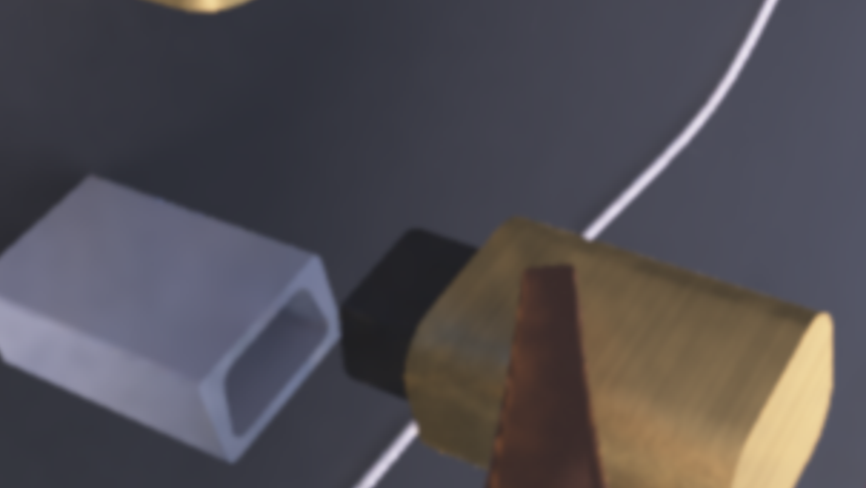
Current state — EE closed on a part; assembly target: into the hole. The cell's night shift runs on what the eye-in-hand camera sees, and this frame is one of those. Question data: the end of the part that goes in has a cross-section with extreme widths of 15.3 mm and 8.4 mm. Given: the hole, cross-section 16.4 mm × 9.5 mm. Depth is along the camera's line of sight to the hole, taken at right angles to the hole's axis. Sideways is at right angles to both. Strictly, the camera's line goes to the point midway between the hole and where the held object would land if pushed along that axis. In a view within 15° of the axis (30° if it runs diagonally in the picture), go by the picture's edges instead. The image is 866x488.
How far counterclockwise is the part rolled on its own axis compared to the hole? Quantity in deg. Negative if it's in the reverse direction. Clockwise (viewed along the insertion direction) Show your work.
Across its tip, its midline runs from (338, 346) to (424, 246)
Matched to the hole, that would run from (338, 348) to (424, 245)
So it's rolled about 2° clockwise
Final answer: -2

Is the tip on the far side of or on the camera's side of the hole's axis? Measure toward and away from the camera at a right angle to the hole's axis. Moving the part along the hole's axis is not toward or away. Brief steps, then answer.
Tip at (382, 295), hole at (275, 357)
Gap along the axis ≈ 15.6 mm
Pushed straight in, it lands at (258, 249)
Its miss has a component of 57.8 px towards the camera
Scale that way ≈ 5.61 px/mm
Offset = 57.8 / 5.61 = 10.3 mm
Final answer: camera's side

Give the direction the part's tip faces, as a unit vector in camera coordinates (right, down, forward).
[-0.87, -0.21, 0.44]

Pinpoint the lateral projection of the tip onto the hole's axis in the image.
(395, 405)
